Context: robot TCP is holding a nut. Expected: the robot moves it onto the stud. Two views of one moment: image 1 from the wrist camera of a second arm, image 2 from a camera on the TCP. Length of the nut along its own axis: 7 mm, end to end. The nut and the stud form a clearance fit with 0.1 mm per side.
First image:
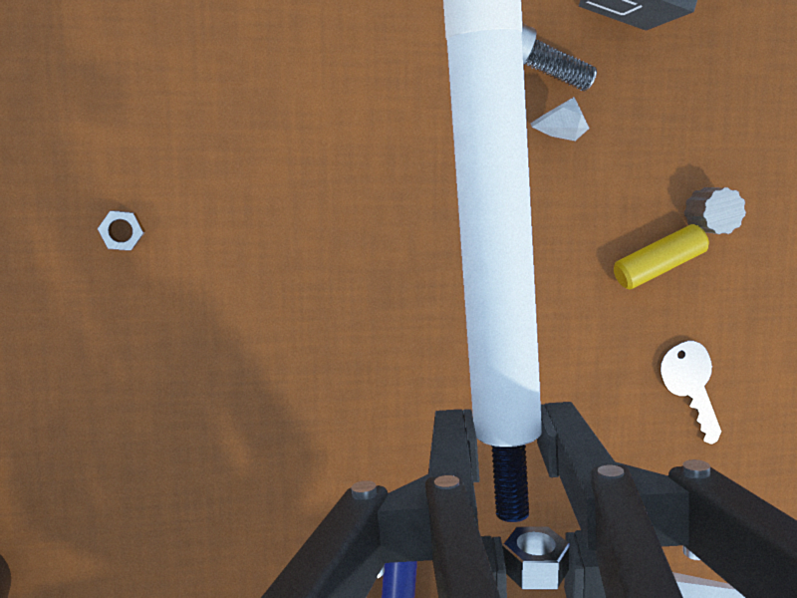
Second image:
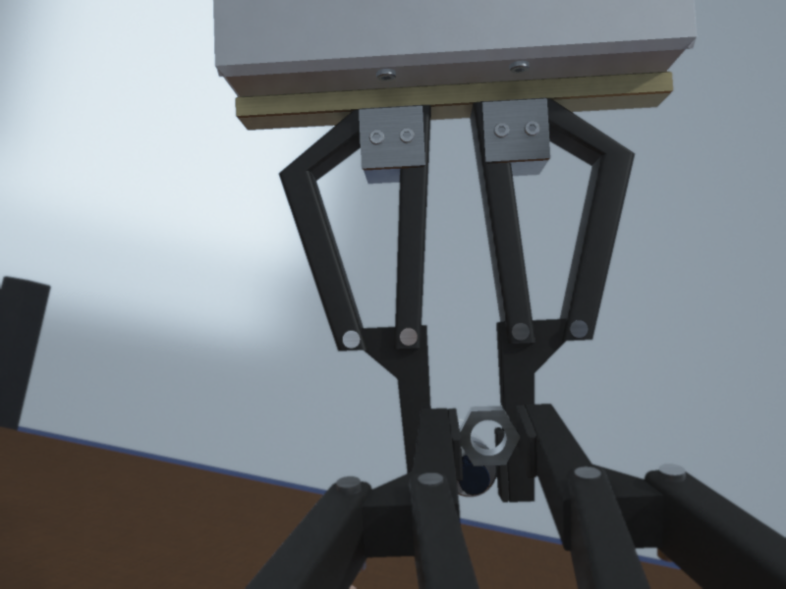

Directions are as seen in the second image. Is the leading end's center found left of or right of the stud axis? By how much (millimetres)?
3.2 mm right
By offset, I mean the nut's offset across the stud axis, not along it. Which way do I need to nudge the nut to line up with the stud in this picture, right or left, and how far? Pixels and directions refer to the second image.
Left, 3.2 mm
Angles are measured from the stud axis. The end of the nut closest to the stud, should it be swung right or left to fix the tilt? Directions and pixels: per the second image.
It should be swung left.
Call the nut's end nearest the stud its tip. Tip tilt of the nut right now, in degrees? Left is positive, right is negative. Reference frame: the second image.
-3°
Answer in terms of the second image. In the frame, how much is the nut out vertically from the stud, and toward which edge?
11.4 mm, toward the top edge
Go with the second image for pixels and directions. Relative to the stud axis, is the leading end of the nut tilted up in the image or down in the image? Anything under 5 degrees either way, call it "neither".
Up
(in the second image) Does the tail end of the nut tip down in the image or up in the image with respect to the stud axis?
Down
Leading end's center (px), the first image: [536, 543]
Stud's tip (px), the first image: [512, 514]
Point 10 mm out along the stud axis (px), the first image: [515, 554]
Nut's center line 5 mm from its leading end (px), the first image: [535, 562]
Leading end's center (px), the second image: [487, 432]
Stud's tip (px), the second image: [474, 479]
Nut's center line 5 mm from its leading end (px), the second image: [488, 436]
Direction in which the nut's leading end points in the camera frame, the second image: [0.09, -0.01, 1.00]
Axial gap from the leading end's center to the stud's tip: 1.2 mm
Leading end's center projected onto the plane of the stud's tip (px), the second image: [487, 431]
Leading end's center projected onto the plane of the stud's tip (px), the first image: [535, 538]
